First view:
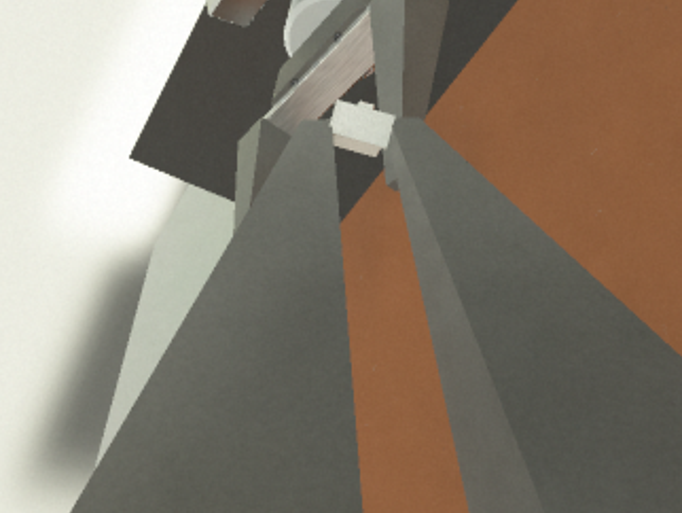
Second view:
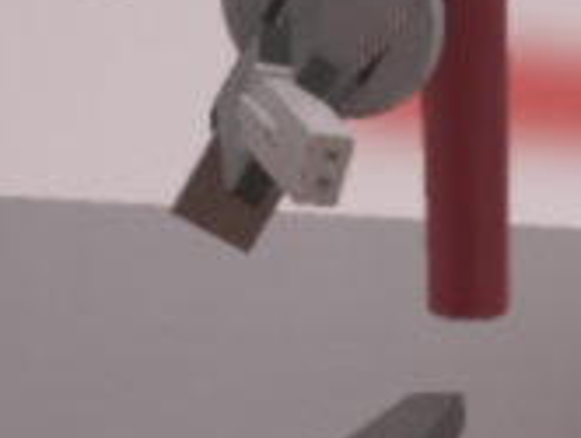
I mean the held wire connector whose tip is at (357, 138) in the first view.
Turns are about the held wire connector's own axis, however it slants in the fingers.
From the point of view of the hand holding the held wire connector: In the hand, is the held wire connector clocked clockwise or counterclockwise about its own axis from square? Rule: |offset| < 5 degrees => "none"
Clockwise

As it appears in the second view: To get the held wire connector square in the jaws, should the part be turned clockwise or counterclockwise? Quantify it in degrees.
17 degrees clockwise

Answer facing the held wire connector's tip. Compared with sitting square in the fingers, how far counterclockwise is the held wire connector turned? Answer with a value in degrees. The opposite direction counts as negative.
17

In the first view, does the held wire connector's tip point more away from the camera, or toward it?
Away
